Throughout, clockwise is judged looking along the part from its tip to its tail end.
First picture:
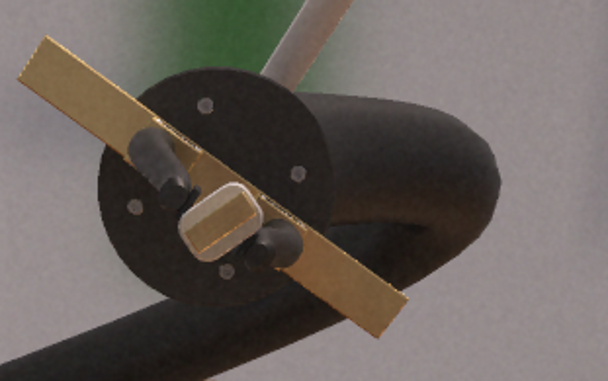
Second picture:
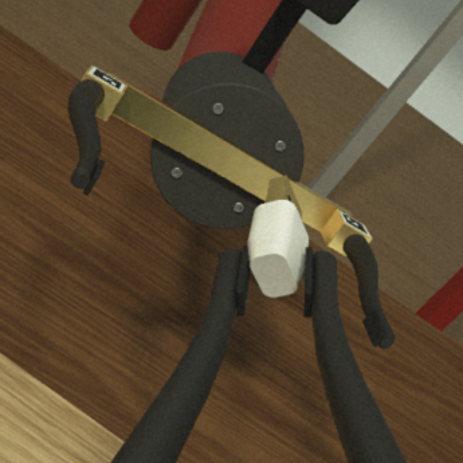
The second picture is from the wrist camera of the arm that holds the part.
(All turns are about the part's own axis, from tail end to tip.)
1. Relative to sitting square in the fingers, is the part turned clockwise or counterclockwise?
Clockwise
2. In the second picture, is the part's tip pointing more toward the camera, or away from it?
Away
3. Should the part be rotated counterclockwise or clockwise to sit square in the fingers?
Counterclockwise
